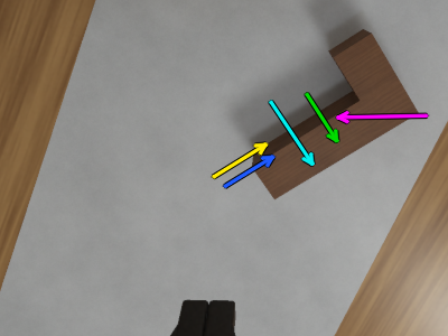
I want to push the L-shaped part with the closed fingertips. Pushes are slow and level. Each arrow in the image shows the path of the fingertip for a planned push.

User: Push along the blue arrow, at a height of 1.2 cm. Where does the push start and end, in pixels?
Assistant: From (225, 186) to (272, 157)

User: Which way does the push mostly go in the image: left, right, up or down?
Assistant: right

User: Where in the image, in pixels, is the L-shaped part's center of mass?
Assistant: (338, 117)

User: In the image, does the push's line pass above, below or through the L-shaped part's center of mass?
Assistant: Through it

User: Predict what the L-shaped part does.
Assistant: It slides along with almost no turn.
